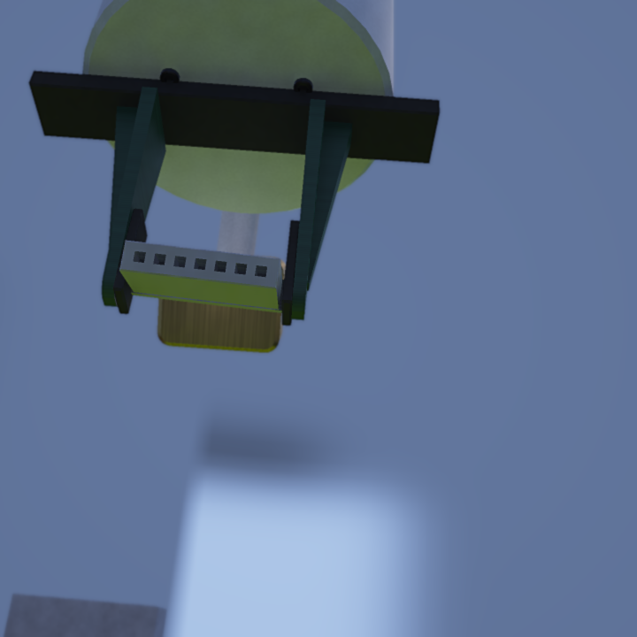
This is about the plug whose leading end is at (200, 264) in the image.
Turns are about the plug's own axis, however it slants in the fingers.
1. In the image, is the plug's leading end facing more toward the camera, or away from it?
toward

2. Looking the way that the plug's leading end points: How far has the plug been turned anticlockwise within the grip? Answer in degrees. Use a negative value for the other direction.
+2.8

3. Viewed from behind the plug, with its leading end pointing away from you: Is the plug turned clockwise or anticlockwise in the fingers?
anticlockwise
